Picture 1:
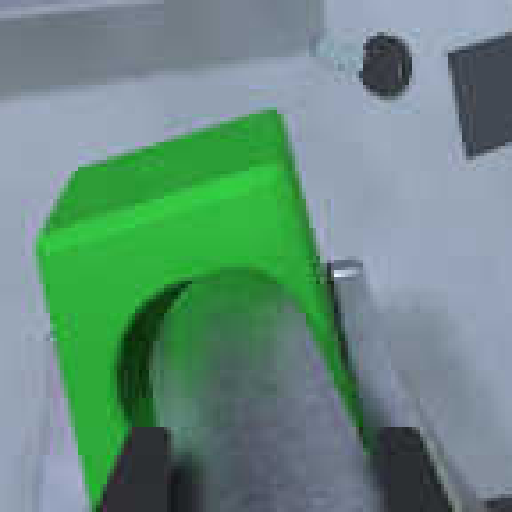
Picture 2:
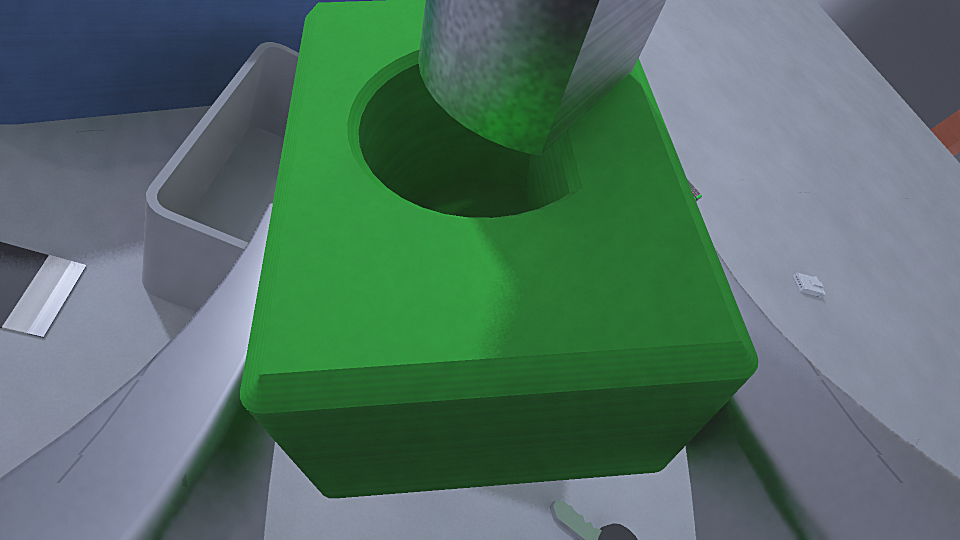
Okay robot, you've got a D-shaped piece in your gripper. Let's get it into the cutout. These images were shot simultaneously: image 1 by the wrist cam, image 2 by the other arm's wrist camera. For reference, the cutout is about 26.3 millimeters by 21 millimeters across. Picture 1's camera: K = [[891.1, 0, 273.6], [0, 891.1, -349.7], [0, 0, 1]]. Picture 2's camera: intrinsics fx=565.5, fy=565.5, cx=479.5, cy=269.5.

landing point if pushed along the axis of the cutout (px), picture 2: (532, 97)
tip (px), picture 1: (231, 357)
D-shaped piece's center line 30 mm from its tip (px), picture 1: (268, 490)
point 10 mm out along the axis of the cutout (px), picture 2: (482, 30)
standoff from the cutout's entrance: 3 mm
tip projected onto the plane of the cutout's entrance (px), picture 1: (232, 346)
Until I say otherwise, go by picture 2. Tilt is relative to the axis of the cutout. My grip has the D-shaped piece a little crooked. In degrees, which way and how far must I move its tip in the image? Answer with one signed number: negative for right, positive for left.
-10.9°
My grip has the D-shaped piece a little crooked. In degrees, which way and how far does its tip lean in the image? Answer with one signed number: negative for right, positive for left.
10.9°
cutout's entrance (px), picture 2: (481, 117)
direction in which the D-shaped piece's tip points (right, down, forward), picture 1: [-0.19, 0.22, 0.96]
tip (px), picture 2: (535, 75)
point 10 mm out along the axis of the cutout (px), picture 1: (195, 422)
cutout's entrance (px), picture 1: (200, 378)
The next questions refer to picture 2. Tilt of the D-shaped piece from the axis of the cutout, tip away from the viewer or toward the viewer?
toward
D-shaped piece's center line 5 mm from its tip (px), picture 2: (548, 32)
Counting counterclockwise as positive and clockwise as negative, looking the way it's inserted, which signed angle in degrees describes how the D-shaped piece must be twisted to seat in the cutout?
40.6°
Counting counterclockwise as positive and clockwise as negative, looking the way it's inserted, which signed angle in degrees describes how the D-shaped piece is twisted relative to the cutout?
-40.6°
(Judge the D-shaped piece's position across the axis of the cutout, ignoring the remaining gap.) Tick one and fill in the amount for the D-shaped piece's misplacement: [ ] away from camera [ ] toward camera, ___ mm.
Away from camera, 4 mm
